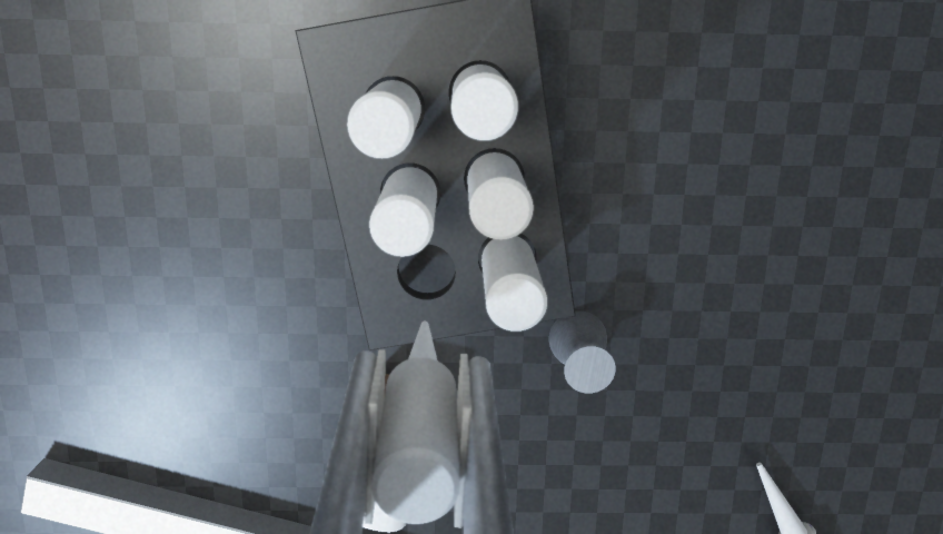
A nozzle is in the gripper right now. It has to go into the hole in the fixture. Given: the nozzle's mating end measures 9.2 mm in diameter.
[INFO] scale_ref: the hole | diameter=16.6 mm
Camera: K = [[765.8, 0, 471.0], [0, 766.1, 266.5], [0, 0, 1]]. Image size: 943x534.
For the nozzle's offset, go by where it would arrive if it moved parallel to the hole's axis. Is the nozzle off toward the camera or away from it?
away
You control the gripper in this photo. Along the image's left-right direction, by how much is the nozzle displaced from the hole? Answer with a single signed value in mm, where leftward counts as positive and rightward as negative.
-1.2 mm
